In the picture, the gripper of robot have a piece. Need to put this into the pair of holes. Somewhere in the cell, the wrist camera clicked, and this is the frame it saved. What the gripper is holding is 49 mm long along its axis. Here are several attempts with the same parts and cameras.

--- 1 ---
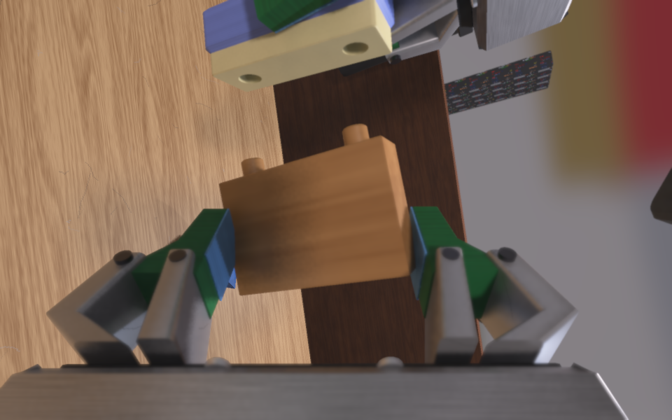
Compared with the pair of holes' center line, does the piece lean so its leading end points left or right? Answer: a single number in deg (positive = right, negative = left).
-6
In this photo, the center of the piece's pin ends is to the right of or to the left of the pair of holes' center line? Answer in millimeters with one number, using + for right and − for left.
-2.0
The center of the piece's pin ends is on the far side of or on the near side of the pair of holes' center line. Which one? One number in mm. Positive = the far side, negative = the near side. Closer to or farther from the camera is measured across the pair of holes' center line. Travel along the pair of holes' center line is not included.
1.5
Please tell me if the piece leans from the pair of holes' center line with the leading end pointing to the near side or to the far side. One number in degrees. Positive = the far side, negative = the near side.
3
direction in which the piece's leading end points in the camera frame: [-0.19, -0.98, 0.03]

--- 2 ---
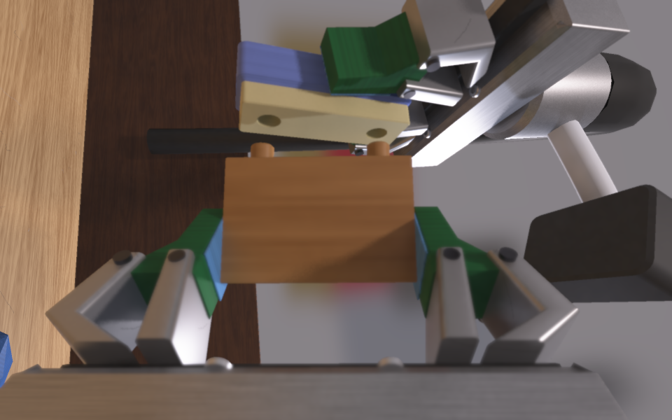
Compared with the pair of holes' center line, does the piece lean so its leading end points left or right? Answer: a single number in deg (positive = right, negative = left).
3
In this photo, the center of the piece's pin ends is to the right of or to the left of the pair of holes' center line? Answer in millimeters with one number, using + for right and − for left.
-2.4
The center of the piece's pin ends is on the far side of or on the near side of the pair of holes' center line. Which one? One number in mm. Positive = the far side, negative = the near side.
-2.0
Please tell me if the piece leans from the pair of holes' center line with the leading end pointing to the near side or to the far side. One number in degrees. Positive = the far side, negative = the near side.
-7
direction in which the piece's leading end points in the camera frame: [-0.01, -0.99, 0.15]

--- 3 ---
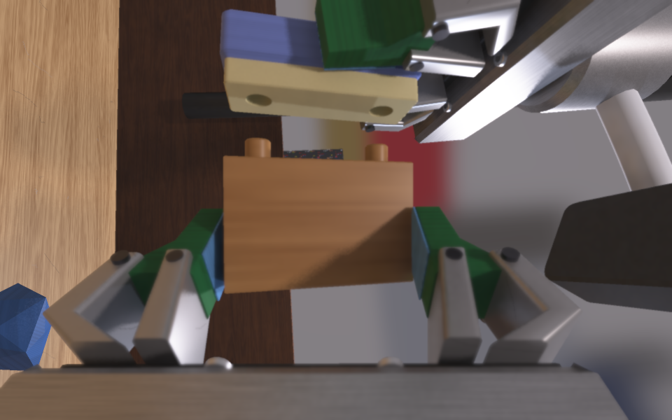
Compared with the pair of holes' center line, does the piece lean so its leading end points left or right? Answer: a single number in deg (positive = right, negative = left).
0
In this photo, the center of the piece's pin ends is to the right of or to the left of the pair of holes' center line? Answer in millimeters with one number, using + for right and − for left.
-0.9
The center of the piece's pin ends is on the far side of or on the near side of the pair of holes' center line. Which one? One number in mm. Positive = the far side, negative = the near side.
4.6
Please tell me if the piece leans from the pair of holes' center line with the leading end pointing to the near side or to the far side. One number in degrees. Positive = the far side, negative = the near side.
-9
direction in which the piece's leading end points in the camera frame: [-0.01, -1.00, -0.01]

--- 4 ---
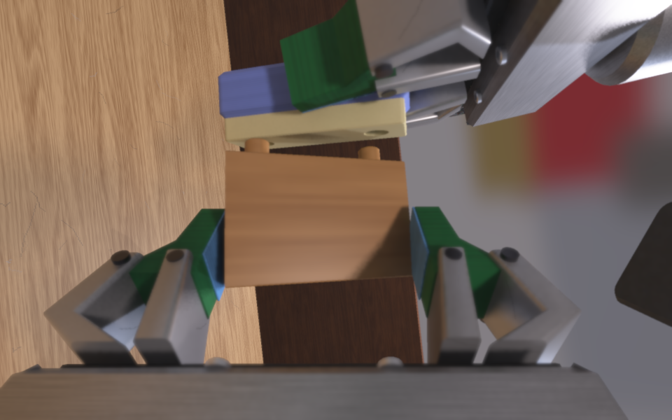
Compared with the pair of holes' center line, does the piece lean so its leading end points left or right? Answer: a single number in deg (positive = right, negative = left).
0
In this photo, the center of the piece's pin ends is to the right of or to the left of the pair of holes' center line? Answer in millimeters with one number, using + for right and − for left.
-0.7
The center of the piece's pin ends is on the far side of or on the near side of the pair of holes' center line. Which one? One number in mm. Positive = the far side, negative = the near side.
3.5
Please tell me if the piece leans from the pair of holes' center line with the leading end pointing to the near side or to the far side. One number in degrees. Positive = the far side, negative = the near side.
11
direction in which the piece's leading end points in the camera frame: [-0.05, -0.98, 0.17]

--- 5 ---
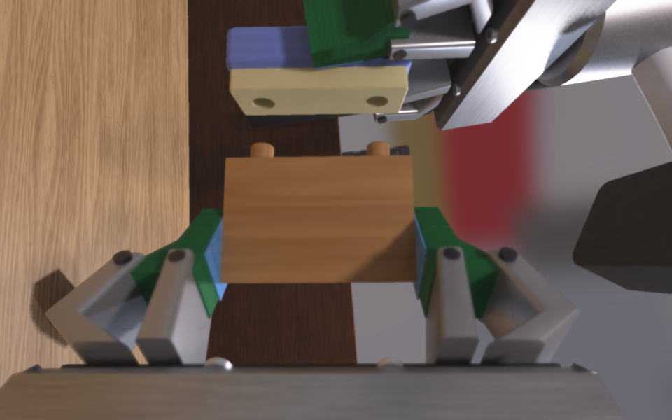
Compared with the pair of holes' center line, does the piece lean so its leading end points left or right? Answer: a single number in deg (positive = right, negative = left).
0
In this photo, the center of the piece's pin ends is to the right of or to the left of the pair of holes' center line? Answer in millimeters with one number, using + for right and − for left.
0.0
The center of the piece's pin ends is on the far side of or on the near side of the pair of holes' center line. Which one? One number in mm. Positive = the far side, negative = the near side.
0.0
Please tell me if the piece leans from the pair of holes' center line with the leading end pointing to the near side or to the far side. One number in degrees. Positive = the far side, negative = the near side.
0
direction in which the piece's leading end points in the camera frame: [-0.01, -0.99, 0.15]

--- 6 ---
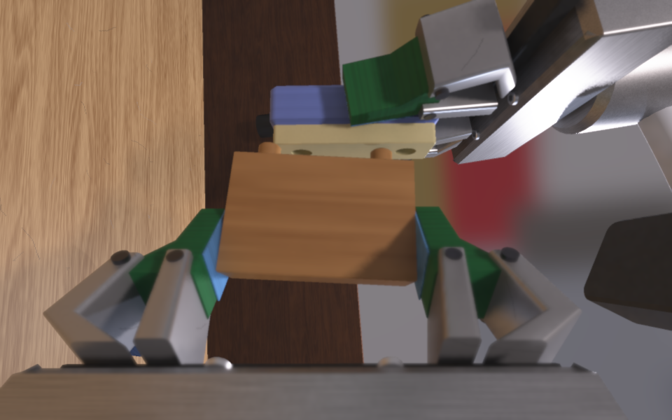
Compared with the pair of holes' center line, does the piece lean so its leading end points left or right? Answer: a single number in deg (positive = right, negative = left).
3
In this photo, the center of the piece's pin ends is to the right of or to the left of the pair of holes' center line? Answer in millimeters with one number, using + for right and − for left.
-10.9
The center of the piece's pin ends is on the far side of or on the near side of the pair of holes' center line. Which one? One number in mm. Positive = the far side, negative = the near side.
-9.1
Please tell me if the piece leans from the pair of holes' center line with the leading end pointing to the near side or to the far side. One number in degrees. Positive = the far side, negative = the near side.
9
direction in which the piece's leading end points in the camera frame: [0.05, -0.95, 0.30]

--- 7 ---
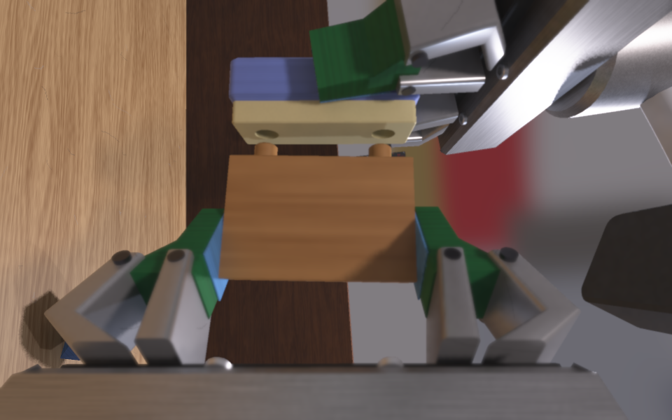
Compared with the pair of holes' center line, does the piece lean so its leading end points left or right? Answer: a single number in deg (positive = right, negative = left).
1
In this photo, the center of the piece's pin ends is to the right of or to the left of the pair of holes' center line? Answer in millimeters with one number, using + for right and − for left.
-0.8
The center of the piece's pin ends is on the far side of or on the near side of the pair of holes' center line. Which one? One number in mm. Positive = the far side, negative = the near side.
3.4
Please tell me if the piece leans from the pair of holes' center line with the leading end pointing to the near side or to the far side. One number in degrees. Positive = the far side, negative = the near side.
3
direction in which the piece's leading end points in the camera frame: [0.02, -0.98, 0.21]
